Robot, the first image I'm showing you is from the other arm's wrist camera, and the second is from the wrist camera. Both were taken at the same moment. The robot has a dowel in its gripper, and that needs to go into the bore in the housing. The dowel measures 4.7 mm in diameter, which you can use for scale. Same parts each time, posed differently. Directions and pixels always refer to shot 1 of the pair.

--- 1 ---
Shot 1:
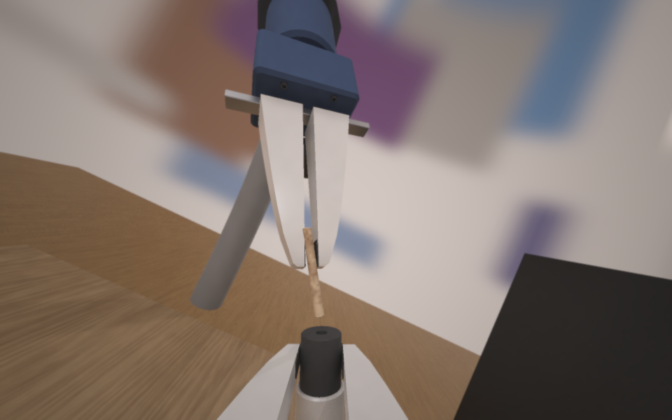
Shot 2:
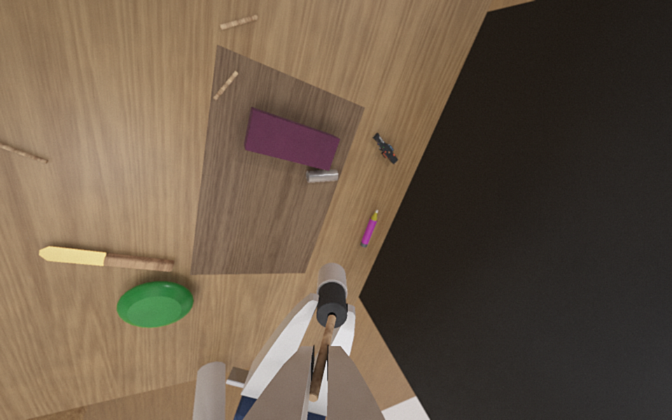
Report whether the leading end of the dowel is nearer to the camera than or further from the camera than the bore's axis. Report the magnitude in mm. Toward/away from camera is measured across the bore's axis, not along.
4.1 mm further
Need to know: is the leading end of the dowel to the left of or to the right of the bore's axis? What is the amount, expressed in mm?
1.1 mm left
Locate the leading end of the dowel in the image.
(319, 316)
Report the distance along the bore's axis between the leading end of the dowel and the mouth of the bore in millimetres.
6.2 mm

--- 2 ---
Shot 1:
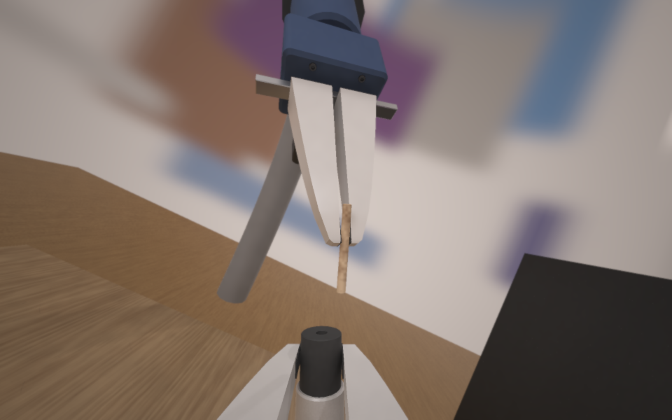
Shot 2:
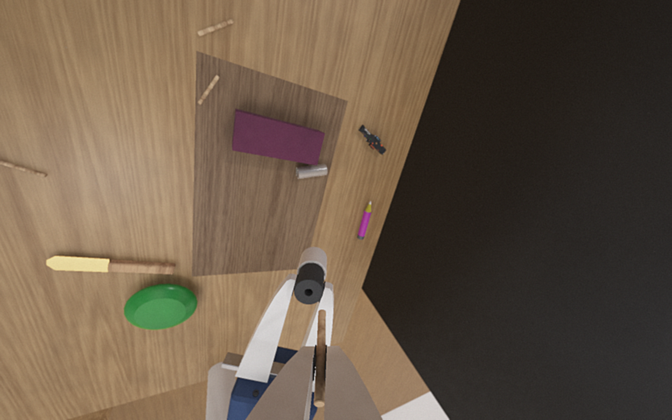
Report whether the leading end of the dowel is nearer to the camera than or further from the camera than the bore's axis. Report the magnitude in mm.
2.3 mm further
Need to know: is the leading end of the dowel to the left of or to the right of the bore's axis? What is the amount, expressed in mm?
9.5 mm right
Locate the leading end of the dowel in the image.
(340, 292)
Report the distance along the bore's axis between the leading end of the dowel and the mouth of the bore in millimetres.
18.1 mm
